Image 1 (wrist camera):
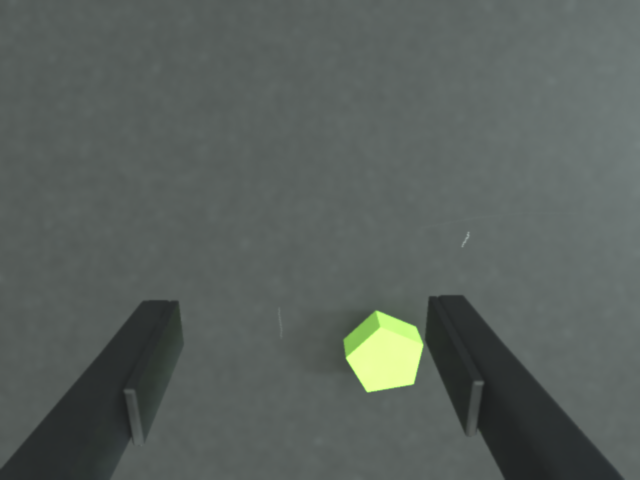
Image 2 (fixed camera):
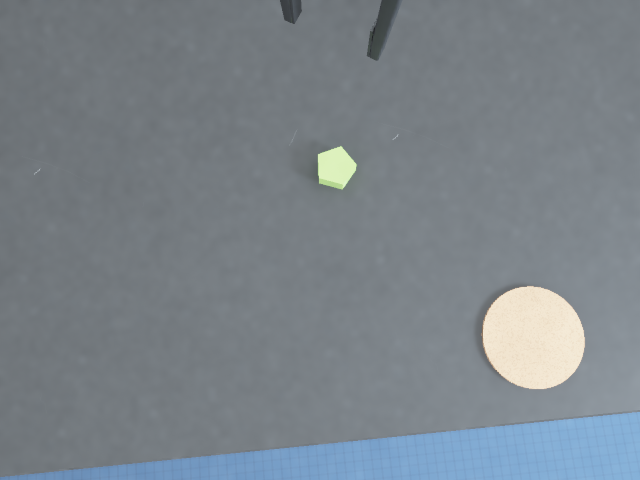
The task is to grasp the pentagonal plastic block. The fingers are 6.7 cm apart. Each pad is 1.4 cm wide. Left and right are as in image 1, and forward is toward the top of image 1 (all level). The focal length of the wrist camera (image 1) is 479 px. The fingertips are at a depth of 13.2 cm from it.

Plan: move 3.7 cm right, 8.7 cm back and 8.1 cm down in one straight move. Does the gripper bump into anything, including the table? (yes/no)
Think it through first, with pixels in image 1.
Path of the gripper's tip: (305, 320) to (379, 385)
Height above the table: 10.2 cm to 2.1 cm
Nothing is in the way.
Answer: no
